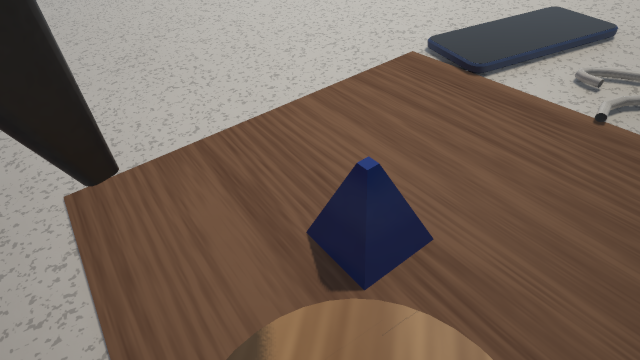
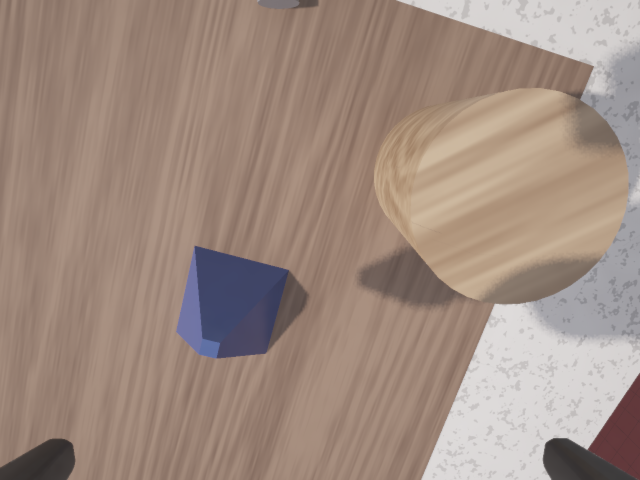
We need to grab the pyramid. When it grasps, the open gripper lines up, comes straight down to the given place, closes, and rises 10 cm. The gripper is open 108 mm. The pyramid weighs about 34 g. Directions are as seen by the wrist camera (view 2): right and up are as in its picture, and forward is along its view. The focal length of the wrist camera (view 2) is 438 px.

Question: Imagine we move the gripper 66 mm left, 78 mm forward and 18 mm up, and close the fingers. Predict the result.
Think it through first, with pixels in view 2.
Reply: Open fingertips: (20, 315) and (286, 316)
Their height above the table: 31 mm
Way in: clear.
The fingers overlap it by 16 mm from their tips.
Width at the pads: 20 mm
Once gripped, the pads press on it about 25° from head-on.
Weight: about 34 g
Center of mass: (226, 312), 6 mm horizontally from the middle of where it's gripped
The pads can hold that.
Answer: It's held firmly, and lifts cleanly.
